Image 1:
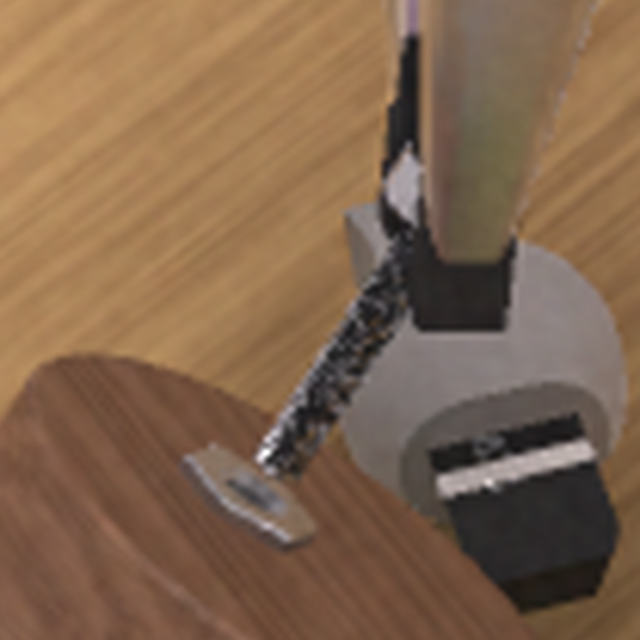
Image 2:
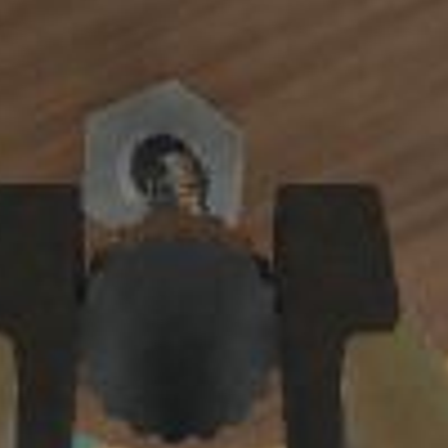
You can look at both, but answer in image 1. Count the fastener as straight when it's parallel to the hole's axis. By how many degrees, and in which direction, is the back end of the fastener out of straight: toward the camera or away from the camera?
2°, toward the camera

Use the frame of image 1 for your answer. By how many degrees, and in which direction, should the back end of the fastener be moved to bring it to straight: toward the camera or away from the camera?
2°, away from the camera

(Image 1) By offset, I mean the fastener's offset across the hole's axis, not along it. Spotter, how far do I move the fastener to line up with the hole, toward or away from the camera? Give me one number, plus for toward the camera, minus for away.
-1.4 mm

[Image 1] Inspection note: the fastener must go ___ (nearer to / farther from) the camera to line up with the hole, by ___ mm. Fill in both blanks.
Farther from, 1.4 mm

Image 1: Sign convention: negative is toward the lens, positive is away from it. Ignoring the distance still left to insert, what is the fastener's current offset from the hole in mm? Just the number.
-1.4
